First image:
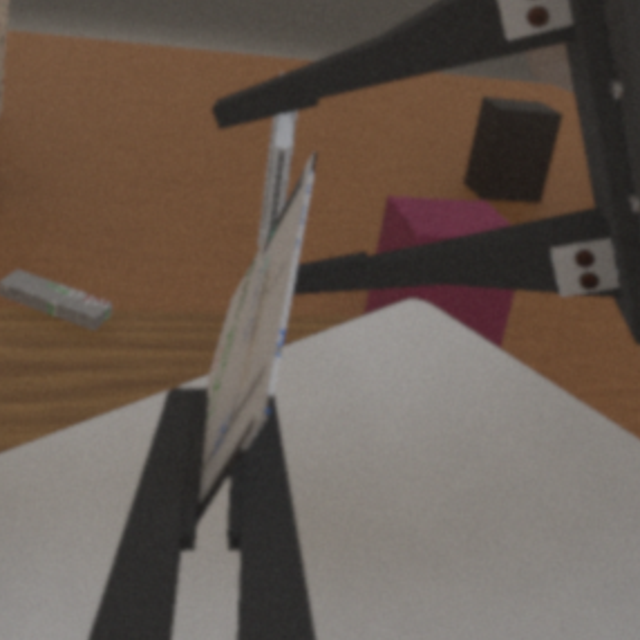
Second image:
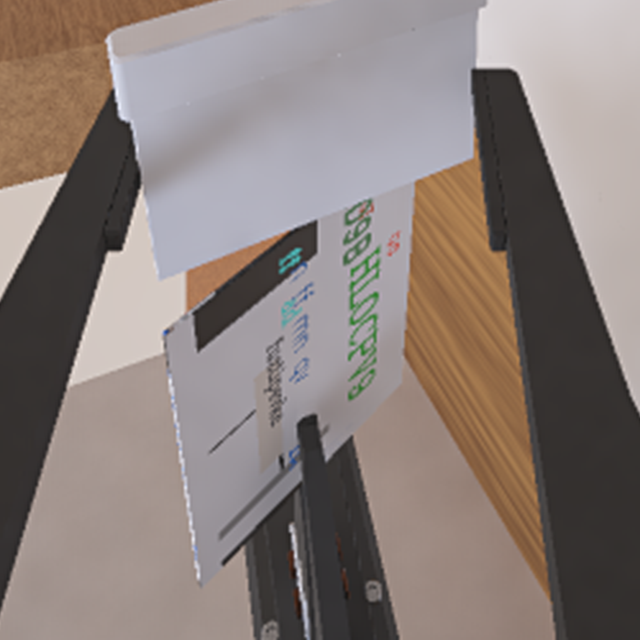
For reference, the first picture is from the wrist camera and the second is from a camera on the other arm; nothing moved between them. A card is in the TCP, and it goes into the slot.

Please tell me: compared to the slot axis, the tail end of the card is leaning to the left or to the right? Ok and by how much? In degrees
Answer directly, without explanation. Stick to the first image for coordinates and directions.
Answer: 5° left
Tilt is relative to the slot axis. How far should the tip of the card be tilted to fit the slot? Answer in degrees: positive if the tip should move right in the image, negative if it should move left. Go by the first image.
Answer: -5°
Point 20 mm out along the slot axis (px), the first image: (266, 283)
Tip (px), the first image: (272, 229)
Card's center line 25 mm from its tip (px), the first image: (258, 286)
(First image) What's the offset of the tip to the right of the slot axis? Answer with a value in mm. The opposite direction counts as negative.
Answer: 0.2
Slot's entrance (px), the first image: (271, 237)
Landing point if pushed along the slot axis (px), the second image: (303, 215)
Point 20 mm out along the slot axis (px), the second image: (327, 285)
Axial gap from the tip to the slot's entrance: 1.6 mm
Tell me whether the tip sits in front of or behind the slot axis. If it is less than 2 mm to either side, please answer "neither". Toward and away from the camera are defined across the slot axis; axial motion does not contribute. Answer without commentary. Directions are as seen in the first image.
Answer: In front
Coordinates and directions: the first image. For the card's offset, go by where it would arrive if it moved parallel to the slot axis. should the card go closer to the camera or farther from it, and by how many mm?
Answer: farther from the camera, 3.6 mm
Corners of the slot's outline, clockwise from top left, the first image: (278, 152), (284, 153), (264, 314), (258, 313)
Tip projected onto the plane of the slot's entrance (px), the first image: (272, 226)
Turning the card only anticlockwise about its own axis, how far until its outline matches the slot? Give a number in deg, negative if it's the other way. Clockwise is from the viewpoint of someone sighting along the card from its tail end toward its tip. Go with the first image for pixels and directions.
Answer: 19
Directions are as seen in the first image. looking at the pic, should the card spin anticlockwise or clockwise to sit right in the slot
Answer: anticlockwise
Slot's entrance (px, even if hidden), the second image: (323, 206)
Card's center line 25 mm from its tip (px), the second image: (305, 308)
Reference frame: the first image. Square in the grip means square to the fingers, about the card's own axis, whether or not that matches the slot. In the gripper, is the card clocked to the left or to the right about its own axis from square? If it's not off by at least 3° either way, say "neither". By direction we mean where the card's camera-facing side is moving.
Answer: Right
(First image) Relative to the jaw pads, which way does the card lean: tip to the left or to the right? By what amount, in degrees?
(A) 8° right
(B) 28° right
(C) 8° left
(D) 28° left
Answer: A
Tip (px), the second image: (304, 221)
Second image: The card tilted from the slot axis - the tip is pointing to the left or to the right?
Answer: Right
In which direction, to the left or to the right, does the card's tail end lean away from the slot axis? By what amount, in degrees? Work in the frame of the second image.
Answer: 2° left
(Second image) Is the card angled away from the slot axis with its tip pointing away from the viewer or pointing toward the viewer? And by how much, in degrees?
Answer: 4° toward
